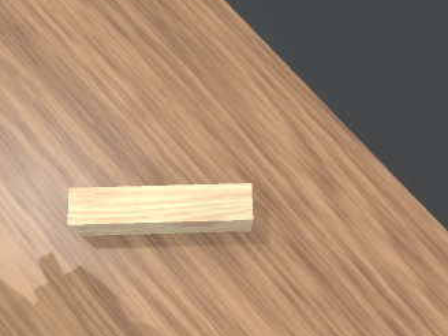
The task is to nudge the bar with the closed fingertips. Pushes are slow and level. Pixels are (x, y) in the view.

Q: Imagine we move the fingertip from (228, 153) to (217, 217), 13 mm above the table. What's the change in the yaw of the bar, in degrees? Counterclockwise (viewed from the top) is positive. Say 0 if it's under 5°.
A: -27
